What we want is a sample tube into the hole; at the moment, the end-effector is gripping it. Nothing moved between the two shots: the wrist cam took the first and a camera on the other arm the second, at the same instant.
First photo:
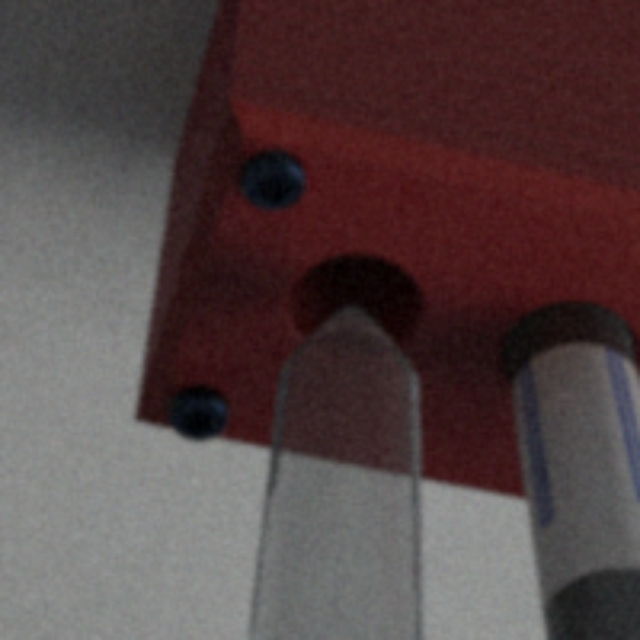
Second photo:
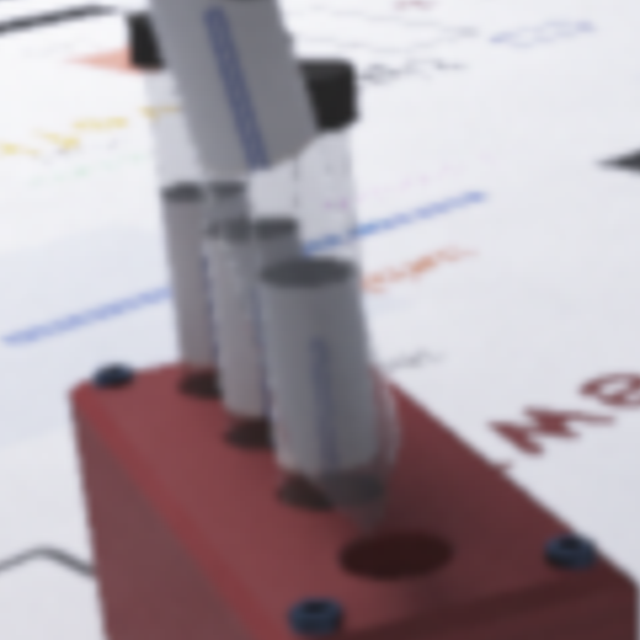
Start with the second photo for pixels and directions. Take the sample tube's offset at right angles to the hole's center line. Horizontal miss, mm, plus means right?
-2.7 mm
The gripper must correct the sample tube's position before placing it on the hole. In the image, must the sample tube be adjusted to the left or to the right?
To the right
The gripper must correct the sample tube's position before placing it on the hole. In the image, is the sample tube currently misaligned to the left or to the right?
To the left
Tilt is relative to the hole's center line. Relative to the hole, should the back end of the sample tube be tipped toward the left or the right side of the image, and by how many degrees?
Toward the right side, 9 degrees
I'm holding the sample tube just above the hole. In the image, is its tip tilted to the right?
Yes
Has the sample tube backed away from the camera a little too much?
No
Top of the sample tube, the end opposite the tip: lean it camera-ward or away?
Away
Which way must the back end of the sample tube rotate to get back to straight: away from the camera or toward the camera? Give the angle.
Away from the camera, 9°
